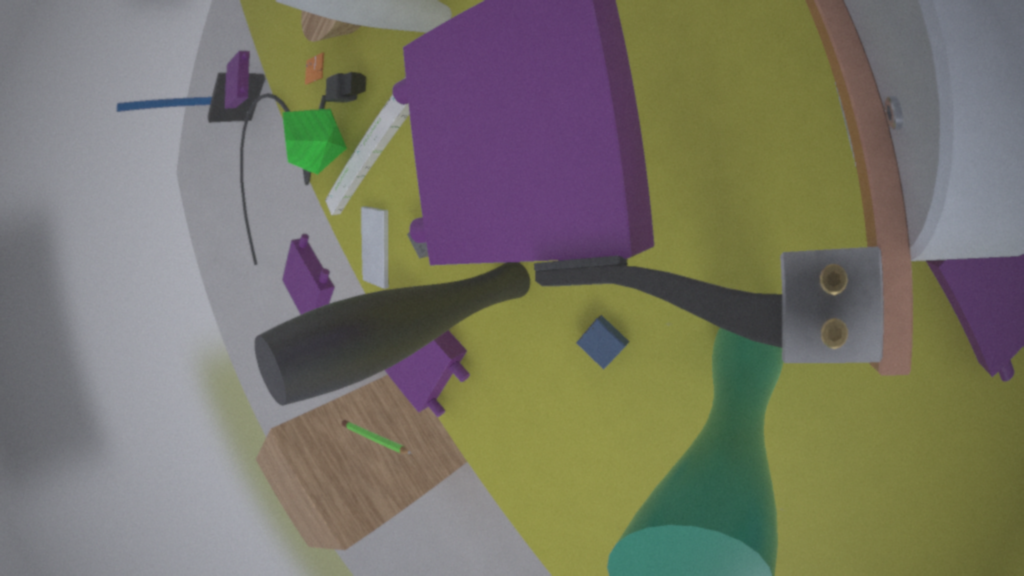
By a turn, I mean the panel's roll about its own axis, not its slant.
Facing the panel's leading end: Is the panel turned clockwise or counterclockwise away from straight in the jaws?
clockwise
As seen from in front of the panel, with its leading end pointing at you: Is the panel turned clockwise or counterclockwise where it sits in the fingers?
clockwise
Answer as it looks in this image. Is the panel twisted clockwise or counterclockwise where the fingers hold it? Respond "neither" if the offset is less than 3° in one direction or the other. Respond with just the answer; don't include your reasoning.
counterclockwise
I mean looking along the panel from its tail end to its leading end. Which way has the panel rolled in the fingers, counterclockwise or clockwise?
counterclockwise
